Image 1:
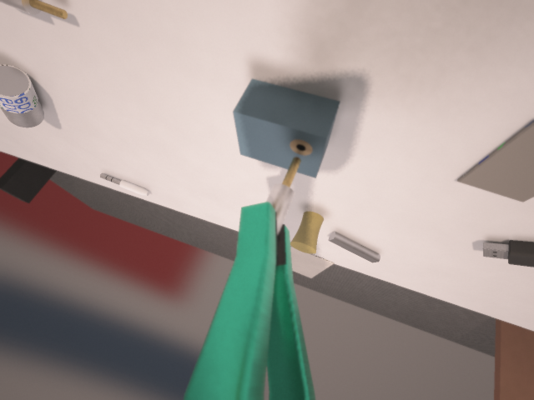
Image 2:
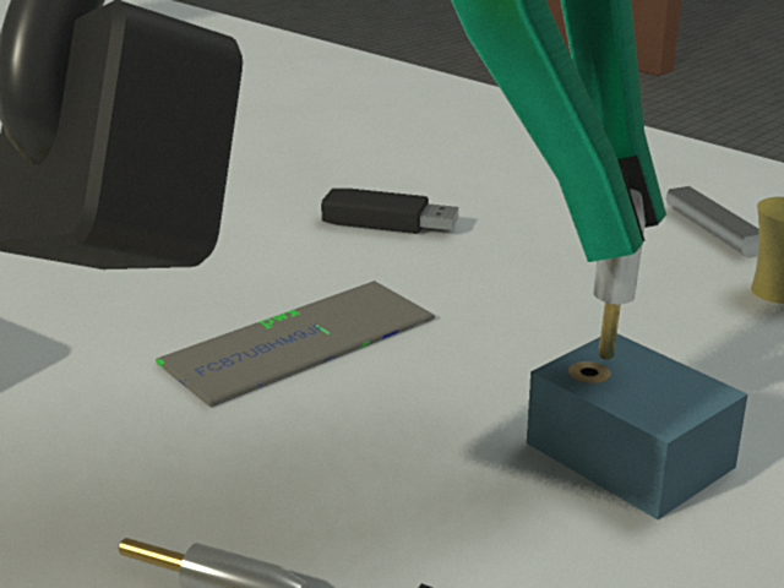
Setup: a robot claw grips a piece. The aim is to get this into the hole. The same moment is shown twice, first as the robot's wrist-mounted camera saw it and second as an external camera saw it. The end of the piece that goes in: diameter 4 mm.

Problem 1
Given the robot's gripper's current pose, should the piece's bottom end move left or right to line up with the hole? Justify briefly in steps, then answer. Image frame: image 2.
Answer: Leading end at (605,357), hole at (589,372)
Gap along the axis ≈ 2.4 mm
Pushed straight in, it lands at (605,365)
Its miss has a component of 15.0 px right
Scale that way ≈ 3.99 px/mm
Offset = 15.0 / 3.99 = 3.8 mm
Answer: left
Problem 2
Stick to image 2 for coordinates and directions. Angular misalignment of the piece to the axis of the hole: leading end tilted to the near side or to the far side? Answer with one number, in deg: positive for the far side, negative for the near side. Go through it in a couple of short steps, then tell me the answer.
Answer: If it were straight, the piece would be seen about 60° from end-on
It's seen about 60° from end-on
Its back end leans 60 - 60 = 0°
Answer: 0
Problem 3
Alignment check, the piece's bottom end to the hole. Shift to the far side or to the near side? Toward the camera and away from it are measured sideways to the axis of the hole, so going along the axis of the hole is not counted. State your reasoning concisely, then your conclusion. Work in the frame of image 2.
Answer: Image 2: leading end at (605,357), hole at (589,372)
Image 1: leading end at (297,158), hole at (301,147)
Let g be the gap along the axis, d the offset away from image 2's camera, and s the offset to the right in image 2
s ≈ 3.7 mm
In image 2 it looks 4.2 mm out along the axis: 0.86 g + 0.51 d = 4.2
In image 1 it looks 0.4 mm across the axis (right is positive): 0.72 d - 0.7 s = 0.4
Solving: g = 2.4 mm, d = 4.2 mm
Answer: near side
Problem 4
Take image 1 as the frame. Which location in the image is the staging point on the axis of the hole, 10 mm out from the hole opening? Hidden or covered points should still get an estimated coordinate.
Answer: (294,164)
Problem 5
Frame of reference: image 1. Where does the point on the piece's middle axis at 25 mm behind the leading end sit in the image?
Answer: (278,203)
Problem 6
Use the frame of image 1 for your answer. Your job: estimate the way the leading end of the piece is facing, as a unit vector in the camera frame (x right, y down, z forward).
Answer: [0.38, -0.84, 0.39]
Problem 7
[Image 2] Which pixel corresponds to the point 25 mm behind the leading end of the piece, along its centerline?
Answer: (617,269)
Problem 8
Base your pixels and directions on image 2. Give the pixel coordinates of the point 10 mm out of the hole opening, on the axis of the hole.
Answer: (592,337)
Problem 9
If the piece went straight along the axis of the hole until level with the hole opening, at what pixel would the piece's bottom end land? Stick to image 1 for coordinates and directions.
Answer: (299,154)
